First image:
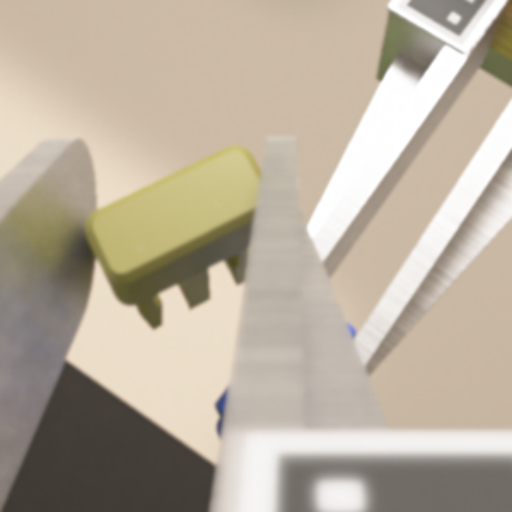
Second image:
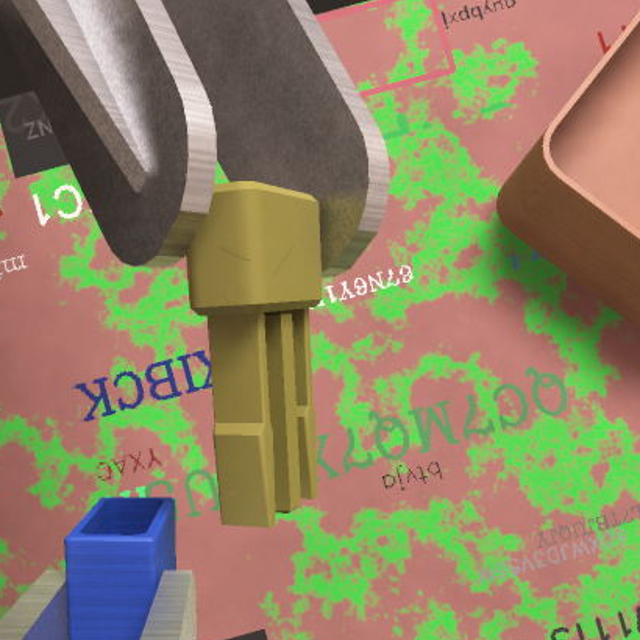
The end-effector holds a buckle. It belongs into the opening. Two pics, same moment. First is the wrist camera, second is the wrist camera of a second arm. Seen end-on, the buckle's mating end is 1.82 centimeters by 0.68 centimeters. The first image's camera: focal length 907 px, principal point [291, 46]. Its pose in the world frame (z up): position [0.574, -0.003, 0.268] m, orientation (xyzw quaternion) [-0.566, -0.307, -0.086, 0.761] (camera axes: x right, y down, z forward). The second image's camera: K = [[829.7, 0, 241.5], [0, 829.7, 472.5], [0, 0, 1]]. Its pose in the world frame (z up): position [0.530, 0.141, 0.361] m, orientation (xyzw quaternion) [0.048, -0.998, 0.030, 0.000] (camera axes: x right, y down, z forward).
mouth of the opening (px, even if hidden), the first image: [286, 367]
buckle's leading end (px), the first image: [191, 286]
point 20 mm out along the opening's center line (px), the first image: [287, 340]
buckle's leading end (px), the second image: [272, 509]
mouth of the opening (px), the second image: [124, 515]
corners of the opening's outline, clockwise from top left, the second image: [107, 498], [164, 498], [144, 535], [76, 534]
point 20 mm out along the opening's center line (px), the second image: [120, 363]
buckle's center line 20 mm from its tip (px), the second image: [263, 356]
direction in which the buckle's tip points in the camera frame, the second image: [0.06, 0.98, 0.20]
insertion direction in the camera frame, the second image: [0.00, 0.98, 0.19]
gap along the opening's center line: 1.0 mm
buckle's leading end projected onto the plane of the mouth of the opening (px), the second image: [271, 517]
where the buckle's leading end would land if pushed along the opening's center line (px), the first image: [191, 287]
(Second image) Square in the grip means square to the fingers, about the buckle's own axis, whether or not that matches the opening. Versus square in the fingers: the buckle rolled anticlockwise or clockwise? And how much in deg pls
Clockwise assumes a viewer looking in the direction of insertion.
29° anticlockwise
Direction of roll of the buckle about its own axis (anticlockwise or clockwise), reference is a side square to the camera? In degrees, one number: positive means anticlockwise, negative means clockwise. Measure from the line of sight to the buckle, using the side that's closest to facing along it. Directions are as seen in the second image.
-24
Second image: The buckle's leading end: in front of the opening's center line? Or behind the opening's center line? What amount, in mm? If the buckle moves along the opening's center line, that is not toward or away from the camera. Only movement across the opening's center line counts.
2.0 mm in front
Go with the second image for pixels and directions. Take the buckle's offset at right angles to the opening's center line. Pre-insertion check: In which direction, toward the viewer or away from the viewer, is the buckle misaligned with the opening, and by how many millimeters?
Toward the viewer, 2.0 mm
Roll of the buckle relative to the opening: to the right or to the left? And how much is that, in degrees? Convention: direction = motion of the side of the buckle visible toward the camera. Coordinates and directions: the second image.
24° left
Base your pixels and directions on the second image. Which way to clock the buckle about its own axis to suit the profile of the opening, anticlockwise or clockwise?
anticlockwise
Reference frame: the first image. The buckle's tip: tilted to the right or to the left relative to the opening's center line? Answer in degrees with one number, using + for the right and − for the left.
-3
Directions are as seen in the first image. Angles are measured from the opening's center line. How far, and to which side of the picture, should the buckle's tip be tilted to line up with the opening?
3° to the right
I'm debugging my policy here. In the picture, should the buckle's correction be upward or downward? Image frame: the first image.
Downward
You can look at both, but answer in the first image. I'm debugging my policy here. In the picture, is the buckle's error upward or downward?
Upward
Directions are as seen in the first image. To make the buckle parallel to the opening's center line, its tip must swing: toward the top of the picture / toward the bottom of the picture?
down
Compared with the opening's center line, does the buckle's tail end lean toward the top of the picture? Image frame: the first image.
no
